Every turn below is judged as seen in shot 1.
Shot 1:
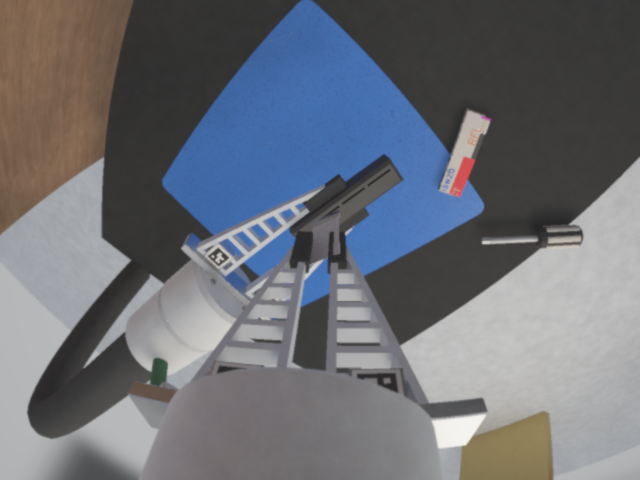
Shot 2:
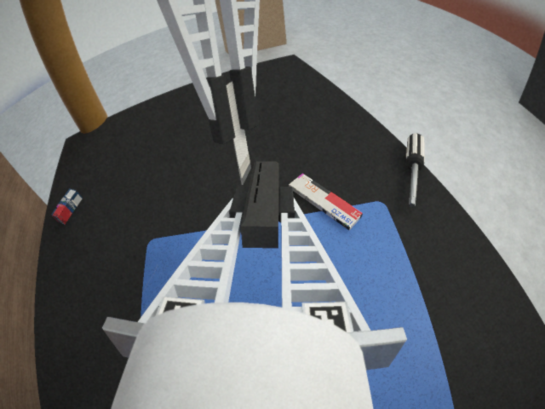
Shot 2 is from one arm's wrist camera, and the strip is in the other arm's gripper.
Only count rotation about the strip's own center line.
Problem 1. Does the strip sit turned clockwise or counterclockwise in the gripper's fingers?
counterclockwise
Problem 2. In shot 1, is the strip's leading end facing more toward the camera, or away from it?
away
